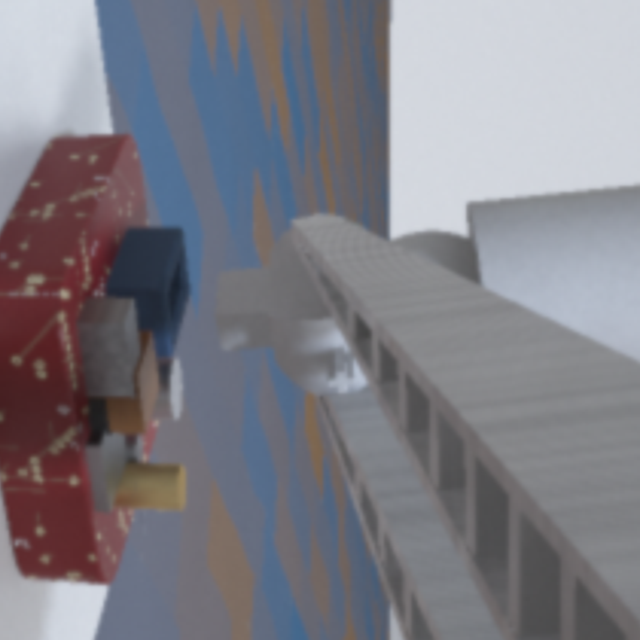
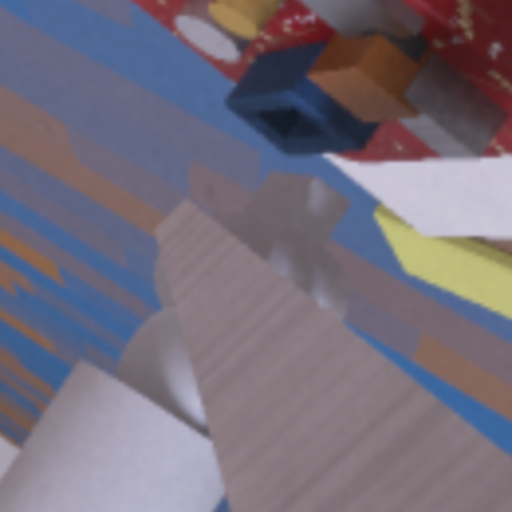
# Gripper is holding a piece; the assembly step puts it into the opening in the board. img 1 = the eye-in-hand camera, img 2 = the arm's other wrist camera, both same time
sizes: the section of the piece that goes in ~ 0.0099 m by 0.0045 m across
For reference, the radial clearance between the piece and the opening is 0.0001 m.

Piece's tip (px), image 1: [219, 310]
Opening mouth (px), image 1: [178, 290]
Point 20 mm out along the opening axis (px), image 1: [355, 291]
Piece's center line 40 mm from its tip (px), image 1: [617, 276]
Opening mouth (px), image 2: [288, 127]
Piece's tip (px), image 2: [310, 185]
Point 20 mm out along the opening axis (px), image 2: [179, 282]
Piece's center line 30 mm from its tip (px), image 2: [141, 439]
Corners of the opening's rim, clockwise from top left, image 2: [249, 116], [296, 110], [331, 139], [282, 143]
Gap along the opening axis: 6.1 mm
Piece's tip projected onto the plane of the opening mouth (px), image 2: [344, 136]
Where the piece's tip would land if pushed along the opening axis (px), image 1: [165, 310]
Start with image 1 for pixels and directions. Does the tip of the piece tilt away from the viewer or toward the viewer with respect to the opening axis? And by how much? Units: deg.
Toward, 2.2°
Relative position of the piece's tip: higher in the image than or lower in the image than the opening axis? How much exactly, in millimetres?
Lower, 2.2 mm
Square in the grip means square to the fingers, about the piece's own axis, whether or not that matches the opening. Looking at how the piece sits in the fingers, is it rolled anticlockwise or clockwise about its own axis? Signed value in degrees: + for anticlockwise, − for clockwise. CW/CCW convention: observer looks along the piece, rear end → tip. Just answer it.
+6.0
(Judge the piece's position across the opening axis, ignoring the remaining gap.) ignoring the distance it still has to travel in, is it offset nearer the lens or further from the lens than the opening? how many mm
nearer the lens, 7.9 mm
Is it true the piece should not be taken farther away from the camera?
No
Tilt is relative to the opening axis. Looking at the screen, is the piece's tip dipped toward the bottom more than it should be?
Yes
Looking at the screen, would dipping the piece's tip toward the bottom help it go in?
No
